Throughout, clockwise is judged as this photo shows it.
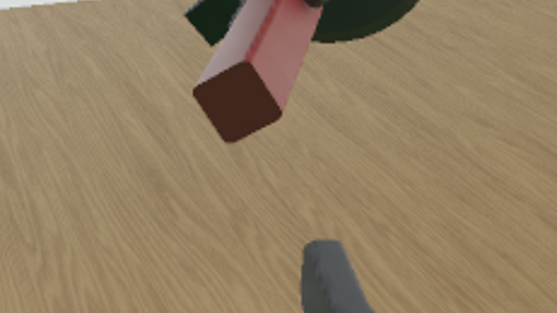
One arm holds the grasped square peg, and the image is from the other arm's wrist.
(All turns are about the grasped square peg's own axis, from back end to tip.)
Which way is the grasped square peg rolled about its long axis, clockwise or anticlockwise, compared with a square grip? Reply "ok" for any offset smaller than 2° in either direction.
Clockwise

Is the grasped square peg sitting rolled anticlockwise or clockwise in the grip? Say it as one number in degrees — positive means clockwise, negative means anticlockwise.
+8
